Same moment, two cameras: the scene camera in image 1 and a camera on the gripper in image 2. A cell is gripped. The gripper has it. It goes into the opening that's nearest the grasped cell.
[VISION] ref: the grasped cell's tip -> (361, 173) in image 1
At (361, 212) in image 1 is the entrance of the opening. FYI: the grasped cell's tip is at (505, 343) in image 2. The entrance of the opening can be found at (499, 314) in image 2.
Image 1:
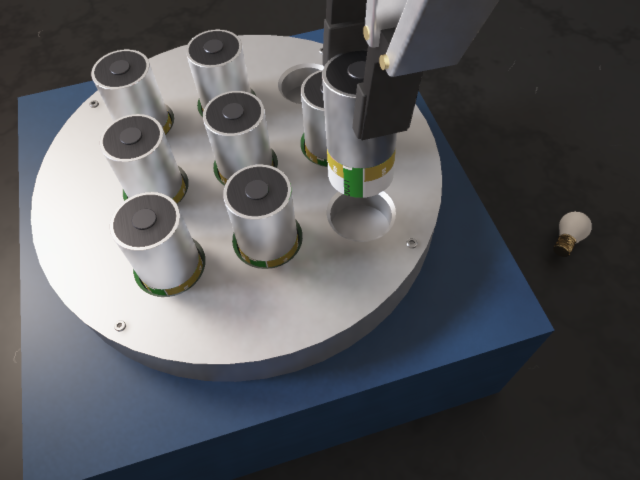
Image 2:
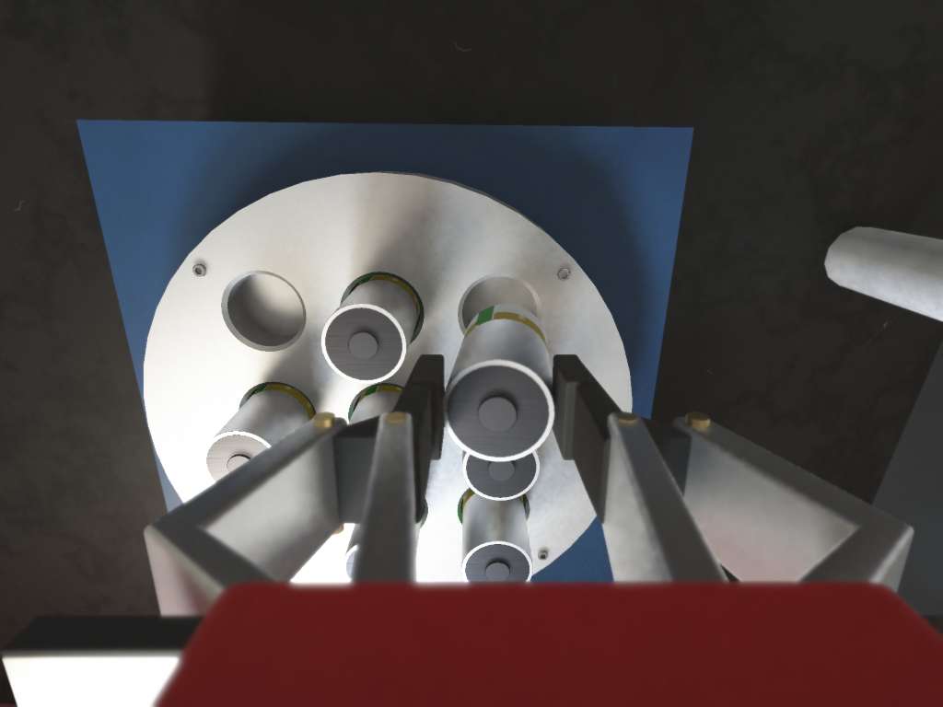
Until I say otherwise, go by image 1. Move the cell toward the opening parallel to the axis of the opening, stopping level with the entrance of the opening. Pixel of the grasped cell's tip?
(358, 213)

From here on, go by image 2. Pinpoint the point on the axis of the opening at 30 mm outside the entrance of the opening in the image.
(503, 335)

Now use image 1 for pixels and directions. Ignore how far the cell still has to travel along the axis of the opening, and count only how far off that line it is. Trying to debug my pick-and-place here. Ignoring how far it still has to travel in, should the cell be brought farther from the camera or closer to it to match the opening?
Farther

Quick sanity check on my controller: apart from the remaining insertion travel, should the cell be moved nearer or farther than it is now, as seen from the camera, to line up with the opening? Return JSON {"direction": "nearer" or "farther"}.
{"direction": "farther"}

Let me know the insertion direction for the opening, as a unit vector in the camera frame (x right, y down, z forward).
[0.03, 0.52, 0.85]

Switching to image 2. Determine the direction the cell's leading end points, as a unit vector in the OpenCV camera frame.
[0.10, -0.35, 0.93]

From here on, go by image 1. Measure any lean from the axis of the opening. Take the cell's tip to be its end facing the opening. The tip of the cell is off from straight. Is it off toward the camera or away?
toward

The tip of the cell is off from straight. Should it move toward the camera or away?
away

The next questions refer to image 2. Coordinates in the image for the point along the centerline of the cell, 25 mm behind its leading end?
(502, 367)

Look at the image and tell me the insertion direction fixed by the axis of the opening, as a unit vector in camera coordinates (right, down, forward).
[0.00, -0.35, 0.94]

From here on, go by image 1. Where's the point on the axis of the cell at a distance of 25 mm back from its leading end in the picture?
(361, 136)

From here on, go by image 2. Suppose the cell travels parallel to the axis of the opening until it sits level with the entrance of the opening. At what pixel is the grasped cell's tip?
(500, 317)

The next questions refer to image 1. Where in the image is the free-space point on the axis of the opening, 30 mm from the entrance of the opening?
(363, 179)
